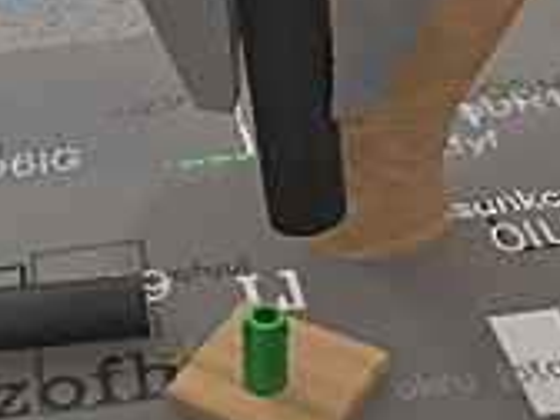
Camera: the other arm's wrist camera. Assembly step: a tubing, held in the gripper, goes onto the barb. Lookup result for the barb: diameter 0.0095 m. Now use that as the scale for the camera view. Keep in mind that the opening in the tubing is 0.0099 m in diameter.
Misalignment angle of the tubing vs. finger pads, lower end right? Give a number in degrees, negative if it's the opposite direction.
9
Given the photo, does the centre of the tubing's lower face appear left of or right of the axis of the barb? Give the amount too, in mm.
Right, 7 mm
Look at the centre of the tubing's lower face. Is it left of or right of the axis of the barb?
Right
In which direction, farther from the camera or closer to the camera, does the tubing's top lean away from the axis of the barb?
Farther
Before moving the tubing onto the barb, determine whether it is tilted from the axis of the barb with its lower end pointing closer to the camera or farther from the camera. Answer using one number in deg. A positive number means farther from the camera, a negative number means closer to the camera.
-4
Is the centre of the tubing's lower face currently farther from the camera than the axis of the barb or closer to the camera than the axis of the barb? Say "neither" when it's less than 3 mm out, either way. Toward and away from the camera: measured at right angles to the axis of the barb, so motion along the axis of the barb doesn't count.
Farther
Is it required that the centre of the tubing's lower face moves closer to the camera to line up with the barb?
Yes
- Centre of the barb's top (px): (265, 315)
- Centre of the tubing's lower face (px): (307, 215)
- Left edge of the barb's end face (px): (246, 315)
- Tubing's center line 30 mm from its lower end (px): (287, 50)
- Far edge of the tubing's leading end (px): (308, 194)
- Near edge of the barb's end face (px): (264, 328)
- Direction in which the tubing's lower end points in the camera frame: [0.19, 0.70, 0.69]
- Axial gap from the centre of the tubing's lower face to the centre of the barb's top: 20 mm
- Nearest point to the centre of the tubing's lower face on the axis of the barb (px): (266, 229)
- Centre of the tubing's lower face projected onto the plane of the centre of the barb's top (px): (303, 301)
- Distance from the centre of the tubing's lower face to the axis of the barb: 8 mm
